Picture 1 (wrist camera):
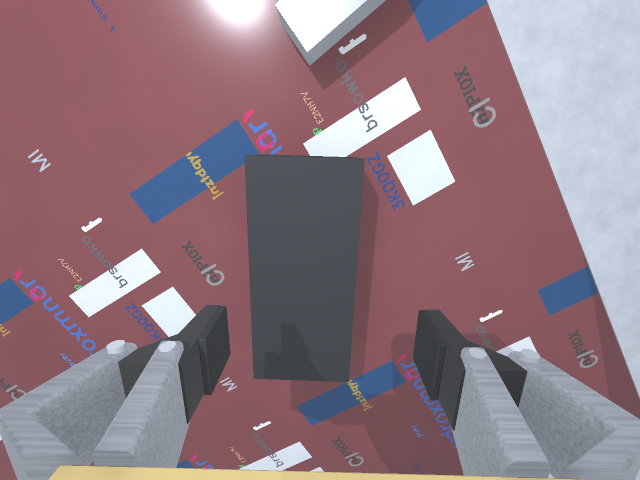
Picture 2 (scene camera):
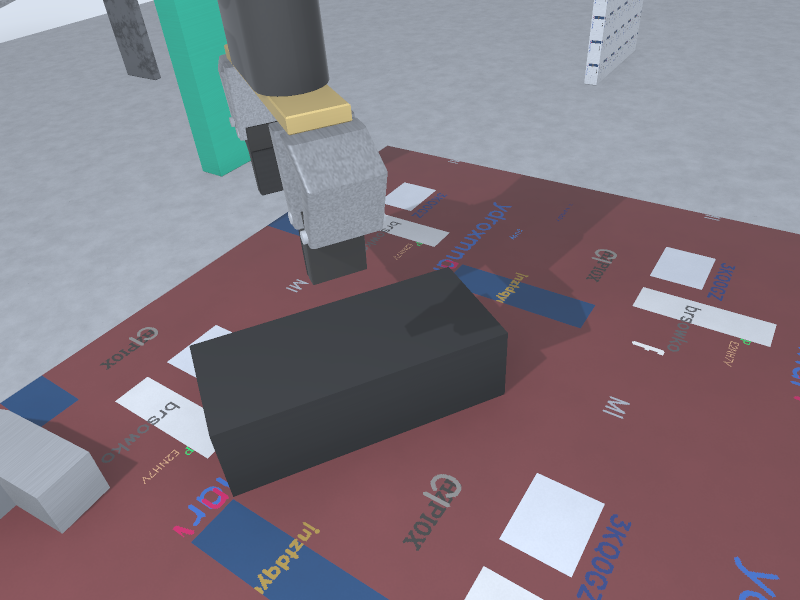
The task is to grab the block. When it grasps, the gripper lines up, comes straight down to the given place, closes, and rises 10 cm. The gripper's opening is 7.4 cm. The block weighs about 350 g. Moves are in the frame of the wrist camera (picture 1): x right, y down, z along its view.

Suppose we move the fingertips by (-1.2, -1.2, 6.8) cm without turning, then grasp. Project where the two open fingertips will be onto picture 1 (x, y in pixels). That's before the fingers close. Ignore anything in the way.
(242, 277) and (360, 279)

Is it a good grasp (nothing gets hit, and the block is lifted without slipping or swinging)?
Yes.

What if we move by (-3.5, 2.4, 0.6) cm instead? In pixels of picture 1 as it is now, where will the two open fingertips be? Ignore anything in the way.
(149, 382) and (326, 386)

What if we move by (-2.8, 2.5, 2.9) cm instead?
(190, 363) and (339, 367)

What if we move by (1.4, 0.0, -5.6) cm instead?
(214, 409) and (566, 417)

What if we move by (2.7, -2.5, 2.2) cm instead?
(301, 264) and (459, 267)
